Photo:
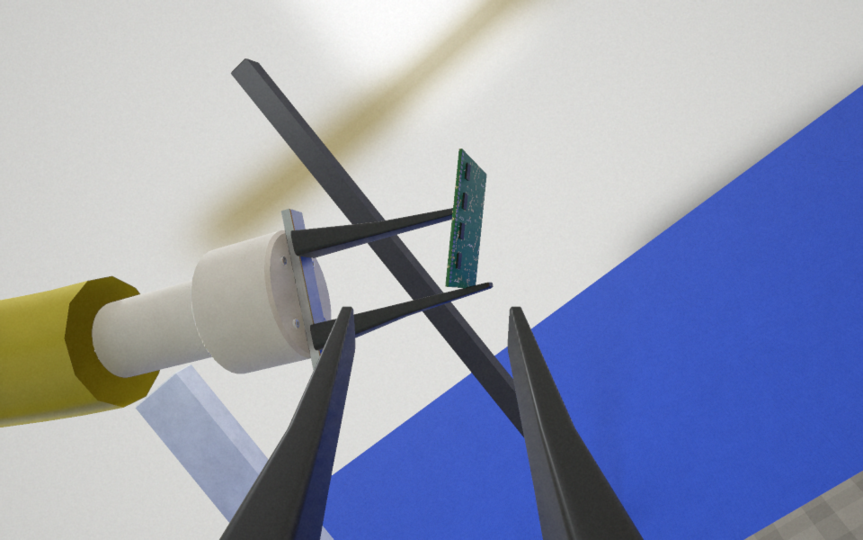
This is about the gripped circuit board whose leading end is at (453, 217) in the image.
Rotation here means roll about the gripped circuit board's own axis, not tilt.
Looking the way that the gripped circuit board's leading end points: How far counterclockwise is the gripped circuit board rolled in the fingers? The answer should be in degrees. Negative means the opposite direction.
19.1
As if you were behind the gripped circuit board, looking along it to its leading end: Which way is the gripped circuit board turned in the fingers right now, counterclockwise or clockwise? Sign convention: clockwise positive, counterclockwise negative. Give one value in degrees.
-19.1
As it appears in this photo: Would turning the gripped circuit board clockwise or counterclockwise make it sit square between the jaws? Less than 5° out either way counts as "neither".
Counterclockwise
